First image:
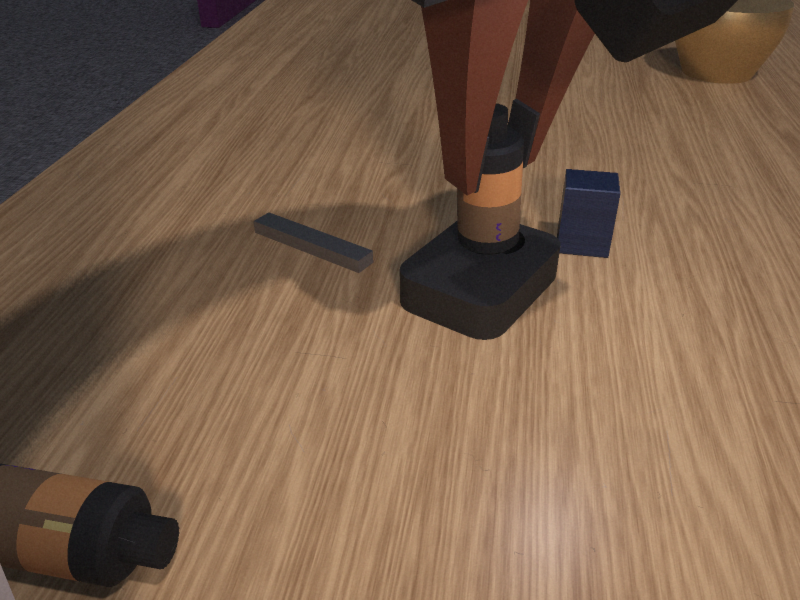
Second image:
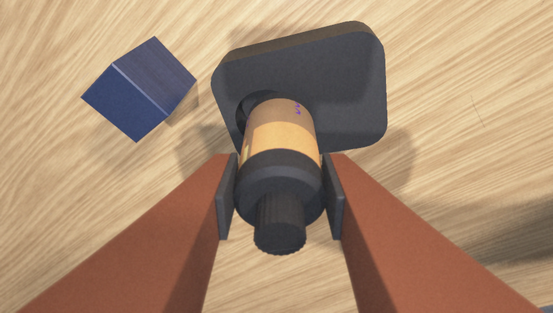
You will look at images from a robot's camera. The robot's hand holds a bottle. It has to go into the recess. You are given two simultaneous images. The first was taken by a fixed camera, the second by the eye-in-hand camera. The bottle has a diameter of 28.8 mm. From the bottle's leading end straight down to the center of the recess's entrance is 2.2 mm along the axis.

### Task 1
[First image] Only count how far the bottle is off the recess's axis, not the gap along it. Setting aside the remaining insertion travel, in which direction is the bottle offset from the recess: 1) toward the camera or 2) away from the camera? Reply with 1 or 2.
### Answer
1
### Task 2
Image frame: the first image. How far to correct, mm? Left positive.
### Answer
-2.6 mm
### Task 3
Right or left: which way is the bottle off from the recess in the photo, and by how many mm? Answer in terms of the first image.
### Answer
Left, 2.6 mm
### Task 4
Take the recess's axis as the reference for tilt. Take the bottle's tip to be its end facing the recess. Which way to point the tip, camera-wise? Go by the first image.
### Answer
Toward the camera.
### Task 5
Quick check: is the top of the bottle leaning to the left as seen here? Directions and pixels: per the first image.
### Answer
Yes.
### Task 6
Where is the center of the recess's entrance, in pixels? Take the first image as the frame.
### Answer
[493, 238]
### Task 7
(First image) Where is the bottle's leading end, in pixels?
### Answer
[488, 240]
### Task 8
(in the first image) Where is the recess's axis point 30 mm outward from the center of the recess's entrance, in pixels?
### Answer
[498, 181]
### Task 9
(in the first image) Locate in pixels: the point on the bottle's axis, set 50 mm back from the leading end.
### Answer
[490, 142]
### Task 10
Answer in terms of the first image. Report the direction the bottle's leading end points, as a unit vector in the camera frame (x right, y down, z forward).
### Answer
[0.05, 0.79, 0.61]
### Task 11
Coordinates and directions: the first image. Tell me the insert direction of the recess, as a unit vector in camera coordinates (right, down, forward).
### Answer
[0.00, 0.82, 0.58]
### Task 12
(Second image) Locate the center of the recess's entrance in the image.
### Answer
[267, 120]
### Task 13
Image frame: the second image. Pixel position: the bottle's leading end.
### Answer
[279, 120]
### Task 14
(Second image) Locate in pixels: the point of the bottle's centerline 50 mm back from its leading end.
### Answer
[279, 200]
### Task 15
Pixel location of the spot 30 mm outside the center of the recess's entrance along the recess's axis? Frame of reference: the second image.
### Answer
[259, 159]
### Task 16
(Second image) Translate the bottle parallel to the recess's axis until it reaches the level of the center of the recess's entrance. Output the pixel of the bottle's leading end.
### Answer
[280, 117]
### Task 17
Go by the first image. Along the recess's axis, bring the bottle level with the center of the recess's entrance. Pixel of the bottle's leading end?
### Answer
[487, 243]
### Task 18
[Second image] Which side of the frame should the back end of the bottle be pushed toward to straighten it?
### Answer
Left
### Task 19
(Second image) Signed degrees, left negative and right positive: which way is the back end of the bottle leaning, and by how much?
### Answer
+4°
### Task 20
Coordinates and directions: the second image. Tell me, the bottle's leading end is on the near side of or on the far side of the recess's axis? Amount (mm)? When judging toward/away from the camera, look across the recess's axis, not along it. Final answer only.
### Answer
Near side, 2.4 mm
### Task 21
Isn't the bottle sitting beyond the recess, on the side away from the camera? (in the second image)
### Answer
No
